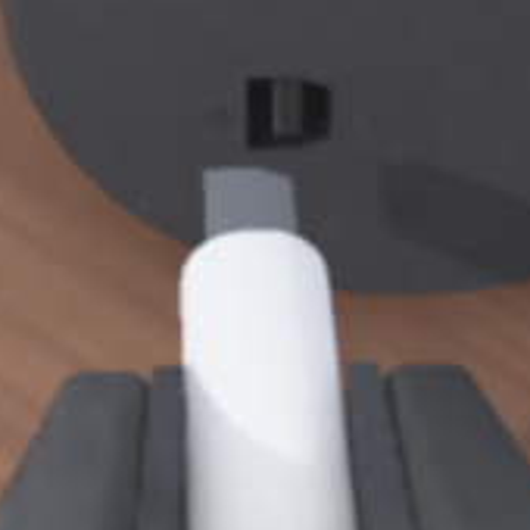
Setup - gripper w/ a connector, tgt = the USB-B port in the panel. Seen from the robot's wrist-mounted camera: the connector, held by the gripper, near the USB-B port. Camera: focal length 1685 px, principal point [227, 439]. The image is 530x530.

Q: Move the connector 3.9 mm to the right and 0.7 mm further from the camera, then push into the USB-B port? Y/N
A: No. Swing the connector's back end 8° further from the camera, pivoting on its tip. Then make that move, and slide it straight in.
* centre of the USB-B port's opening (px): [289, 113]
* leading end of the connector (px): [248, 205]
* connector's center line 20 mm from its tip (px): [259, 362]
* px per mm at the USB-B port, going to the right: 11.1
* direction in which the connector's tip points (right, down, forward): [-0.03, -0.70, 0.71]
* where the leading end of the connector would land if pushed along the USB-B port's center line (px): [245, 109]
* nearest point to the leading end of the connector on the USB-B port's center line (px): [294, 208]
